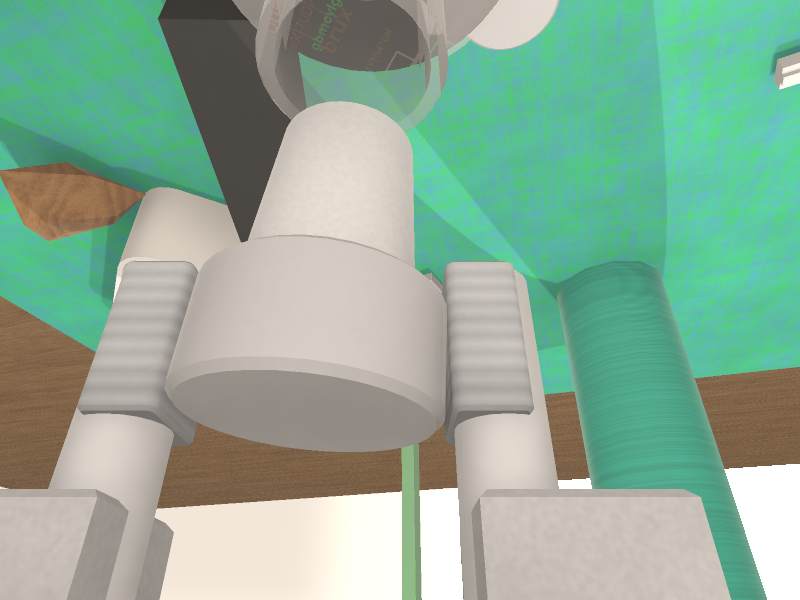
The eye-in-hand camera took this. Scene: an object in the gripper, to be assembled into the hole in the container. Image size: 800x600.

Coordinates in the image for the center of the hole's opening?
(352, 69)
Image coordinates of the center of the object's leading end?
(348, 154)
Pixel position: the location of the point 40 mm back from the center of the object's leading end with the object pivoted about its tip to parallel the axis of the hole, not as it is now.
(331, 374)
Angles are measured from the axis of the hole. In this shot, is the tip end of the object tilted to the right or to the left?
It's tilted to the right.
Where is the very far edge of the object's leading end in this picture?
(345, 196)
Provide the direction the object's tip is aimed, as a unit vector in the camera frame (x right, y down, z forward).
[0.07, -0.87, 0.49]
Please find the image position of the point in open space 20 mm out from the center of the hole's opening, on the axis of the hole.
(345, 158)
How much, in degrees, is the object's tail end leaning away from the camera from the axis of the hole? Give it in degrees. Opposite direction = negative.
4
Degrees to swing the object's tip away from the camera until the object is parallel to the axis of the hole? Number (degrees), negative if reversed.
4
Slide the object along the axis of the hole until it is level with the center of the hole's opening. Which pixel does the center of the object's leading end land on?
(350, 125)
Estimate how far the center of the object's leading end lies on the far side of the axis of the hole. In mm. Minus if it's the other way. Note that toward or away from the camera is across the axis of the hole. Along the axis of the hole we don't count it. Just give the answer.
10.8
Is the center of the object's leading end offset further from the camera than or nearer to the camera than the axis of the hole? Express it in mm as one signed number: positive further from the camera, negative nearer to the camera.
10.8
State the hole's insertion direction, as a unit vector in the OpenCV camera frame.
[0.00, -0.84, 0.54]
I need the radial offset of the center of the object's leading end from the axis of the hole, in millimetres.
10.8 mm
